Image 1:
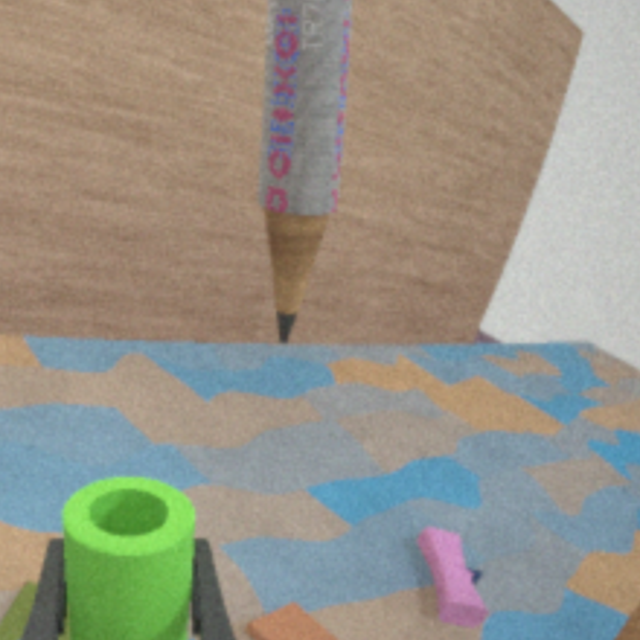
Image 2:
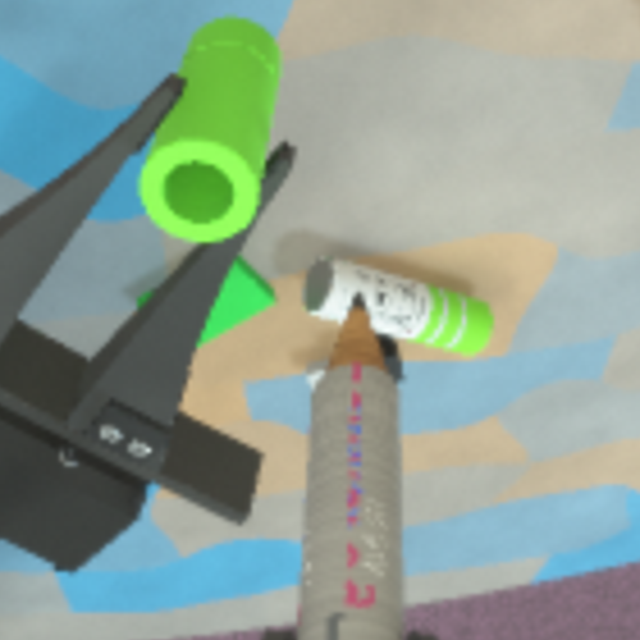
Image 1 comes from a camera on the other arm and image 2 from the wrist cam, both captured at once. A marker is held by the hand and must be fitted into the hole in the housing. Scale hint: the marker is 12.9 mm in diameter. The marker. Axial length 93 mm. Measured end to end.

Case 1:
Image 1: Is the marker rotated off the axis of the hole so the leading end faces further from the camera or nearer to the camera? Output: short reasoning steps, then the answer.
If it were straight, the marker would be seen about 67° from end-on
It's seen about 66° from end-on
Its tail end leans 67 - 66 = 1° nearer to the camera, so its leading end points further from the camera
So: further
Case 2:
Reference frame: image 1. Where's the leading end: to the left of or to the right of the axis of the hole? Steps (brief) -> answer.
Leading end at [283, 342], hole at [128, 511]
Gap along the axis ≈ 24.5 mm
Pushed straight in, it lands at [272, 463]
Its miss has a component of 140.4 px to the right
Scale that way ≈ 5.78 px/mm
Offset = 140.4 / 5.78 = 24.3 mm
So: right
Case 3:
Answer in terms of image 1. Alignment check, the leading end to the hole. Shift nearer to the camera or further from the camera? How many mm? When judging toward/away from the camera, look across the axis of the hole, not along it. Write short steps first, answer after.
Image 1: leading end at [283, 342], hole at [128, 511]
Image 2: leading end at [358, 294], hole at [198, 192]
Let g be the gap along the axis, d the offset away from image 1's camera, and s the offset to the right in image 1
s ≈ 24.3 mm
In image 1 it looks 27.9 mm out along the axis: 0.8 g + 0.6 d - 0.08 s = 27.9
In image 2 it looks 9.3 mm out along the axis: 0.54 g - 0.76 d + 0.37 s = 9.3
Solving: g = 24.5 mm, d = 17.0 mm
So: nearer, 17.0 mm
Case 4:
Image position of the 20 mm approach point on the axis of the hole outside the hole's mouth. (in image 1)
[128, 406]
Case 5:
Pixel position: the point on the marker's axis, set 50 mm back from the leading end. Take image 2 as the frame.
[353, 534]
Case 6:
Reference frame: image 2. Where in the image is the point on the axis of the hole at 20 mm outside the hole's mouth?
[181, 256]
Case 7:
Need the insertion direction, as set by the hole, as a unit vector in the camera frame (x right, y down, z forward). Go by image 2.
[0.00, -0.48, 0.88]
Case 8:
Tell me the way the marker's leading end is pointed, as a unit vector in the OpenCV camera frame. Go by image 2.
[0.00, -0.51, 0.86]
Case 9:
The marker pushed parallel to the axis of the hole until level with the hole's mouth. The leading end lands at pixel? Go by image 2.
[360, 213]
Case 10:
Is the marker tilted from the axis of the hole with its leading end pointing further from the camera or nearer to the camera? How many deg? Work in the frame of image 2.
nearer, 2°
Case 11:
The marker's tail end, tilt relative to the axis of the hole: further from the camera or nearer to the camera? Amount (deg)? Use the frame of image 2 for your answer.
further, 2°
